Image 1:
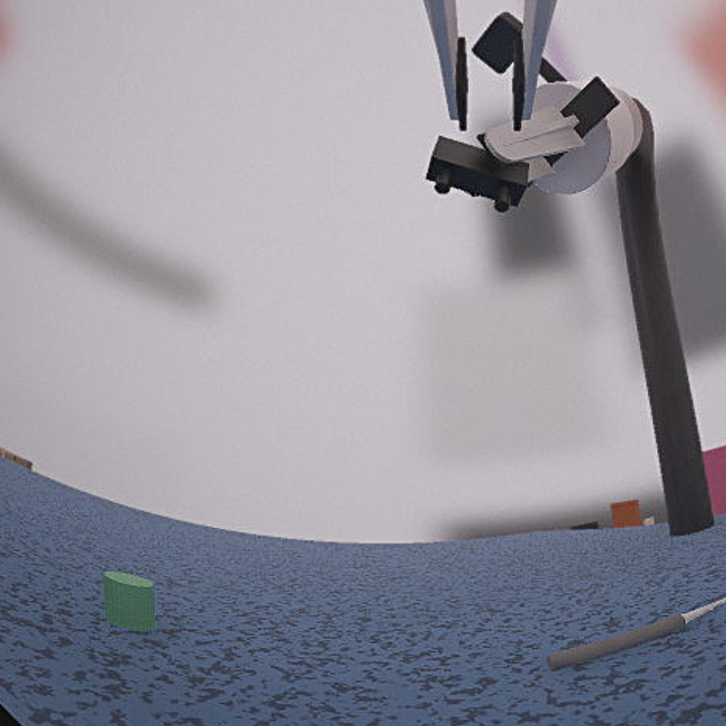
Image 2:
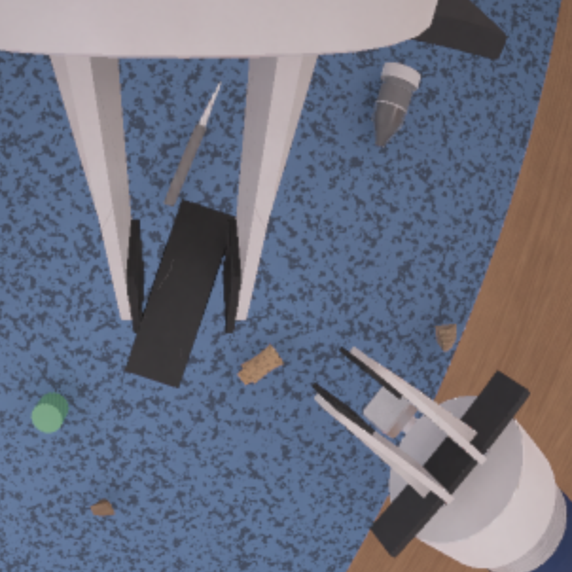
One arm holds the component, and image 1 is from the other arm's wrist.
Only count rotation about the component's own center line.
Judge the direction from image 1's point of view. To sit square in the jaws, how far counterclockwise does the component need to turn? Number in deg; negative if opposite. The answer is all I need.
-18

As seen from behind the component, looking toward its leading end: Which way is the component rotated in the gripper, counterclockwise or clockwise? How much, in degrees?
18° clockwise

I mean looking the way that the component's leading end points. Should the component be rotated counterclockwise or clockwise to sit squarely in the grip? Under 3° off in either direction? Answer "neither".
counterclockwise
